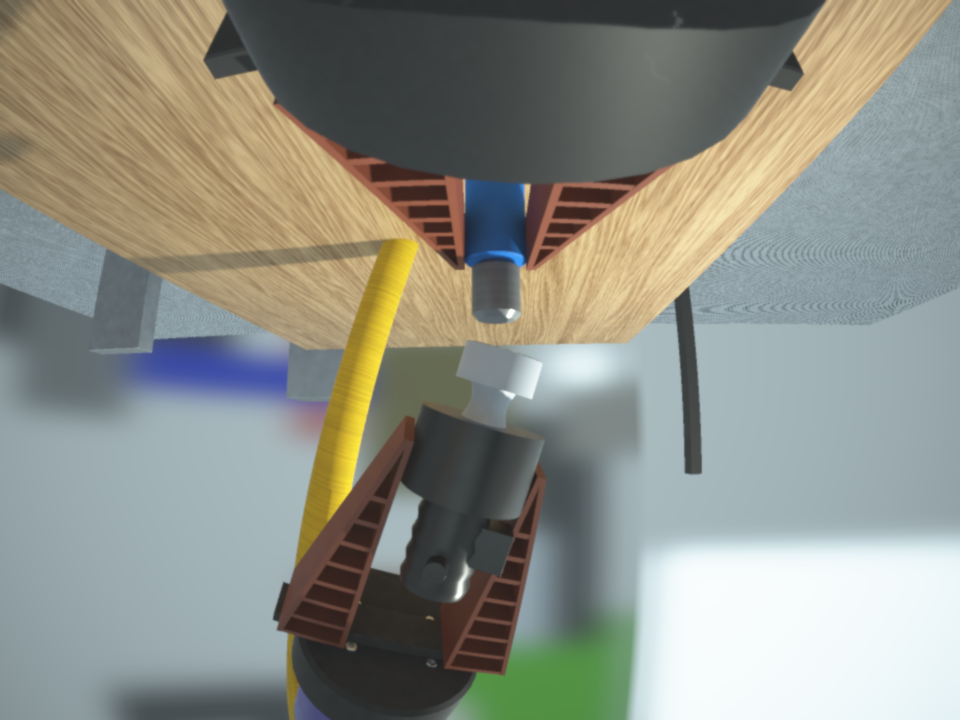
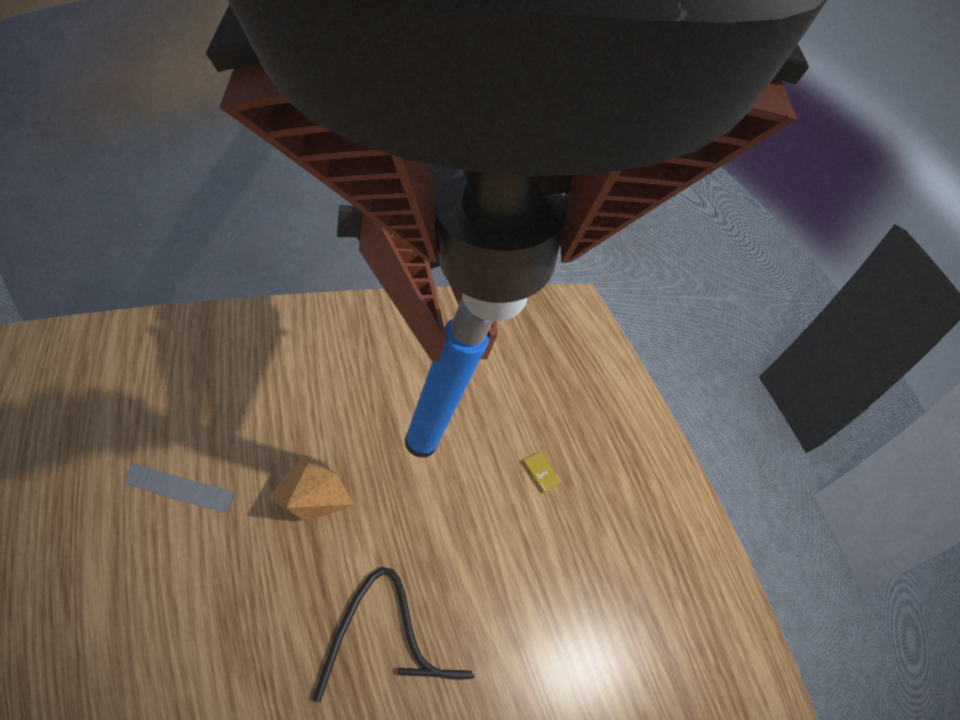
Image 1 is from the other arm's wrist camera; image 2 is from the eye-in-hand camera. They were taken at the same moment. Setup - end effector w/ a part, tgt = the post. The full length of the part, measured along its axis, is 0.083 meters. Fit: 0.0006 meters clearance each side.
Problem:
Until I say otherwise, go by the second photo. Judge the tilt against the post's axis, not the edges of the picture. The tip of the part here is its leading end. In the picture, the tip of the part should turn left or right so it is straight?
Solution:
left

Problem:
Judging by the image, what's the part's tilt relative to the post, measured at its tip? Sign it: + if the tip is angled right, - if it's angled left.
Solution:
12°

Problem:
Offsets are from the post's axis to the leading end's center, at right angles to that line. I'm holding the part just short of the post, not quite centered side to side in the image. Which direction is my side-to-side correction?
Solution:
Leftward.

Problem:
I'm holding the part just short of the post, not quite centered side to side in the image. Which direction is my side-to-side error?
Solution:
Rightward.

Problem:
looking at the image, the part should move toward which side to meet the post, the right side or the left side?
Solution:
the left side

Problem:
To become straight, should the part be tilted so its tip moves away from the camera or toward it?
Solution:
It should be tilted so its tip moves toward the camera.

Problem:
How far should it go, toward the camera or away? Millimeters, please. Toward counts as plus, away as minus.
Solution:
-1.2 mm

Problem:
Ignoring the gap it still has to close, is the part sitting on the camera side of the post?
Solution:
Yes

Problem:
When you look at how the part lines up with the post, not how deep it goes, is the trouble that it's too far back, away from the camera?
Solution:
No
